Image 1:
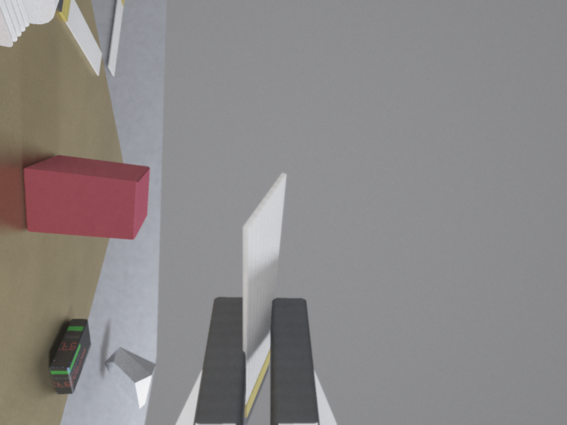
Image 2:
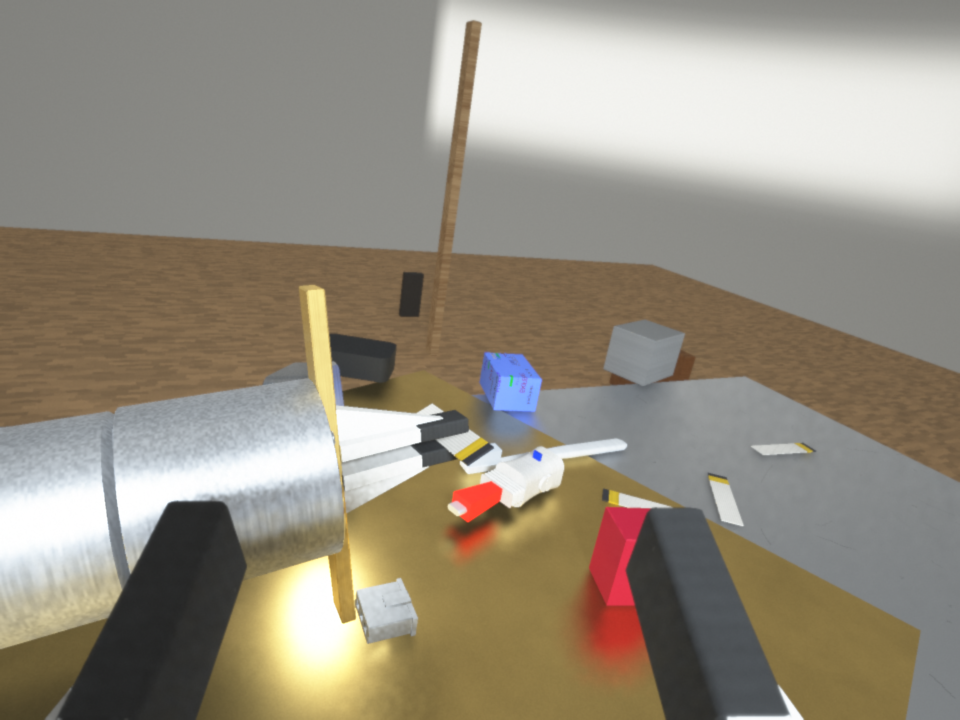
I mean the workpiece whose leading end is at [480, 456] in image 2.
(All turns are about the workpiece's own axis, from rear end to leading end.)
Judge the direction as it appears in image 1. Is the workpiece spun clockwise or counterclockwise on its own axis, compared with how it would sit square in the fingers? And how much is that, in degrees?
clockwise, 22 degrees
